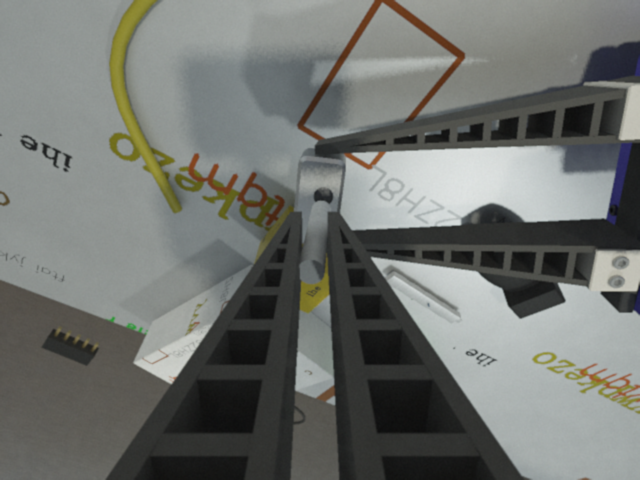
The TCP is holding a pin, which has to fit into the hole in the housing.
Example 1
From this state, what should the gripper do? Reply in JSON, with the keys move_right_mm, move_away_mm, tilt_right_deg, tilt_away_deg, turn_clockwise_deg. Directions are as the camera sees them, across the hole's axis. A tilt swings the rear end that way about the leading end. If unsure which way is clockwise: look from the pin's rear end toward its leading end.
{"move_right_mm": 0.0, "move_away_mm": -0.1, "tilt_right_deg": 0, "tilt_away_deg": 0, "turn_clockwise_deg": 0}
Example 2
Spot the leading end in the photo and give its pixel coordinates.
[321, 209]
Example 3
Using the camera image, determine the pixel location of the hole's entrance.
[323, 196]
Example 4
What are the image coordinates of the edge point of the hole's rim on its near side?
[324, 187]
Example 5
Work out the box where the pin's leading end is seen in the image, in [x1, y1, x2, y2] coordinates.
[311, 200, 330, 219]
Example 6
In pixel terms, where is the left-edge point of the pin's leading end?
[311, 208]
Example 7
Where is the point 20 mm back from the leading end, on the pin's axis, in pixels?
[317, 230]
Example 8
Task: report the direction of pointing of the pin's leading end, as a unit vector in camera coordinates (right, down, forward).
[0.07, -0.39, 0.92]
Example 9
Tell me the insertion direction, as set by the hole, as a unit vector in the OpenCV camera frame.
[0.07, -0.39, 0.92]
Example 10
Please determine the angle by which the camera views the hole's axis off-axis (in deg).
17
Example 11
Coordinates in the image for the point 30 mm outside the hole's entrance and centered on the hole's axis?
[319, 223]
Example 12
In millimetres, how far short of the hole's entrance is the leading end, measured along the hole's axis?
15.9 mm
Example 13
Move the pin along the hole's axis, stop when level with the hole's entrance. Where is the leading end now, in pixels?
[323, 196]
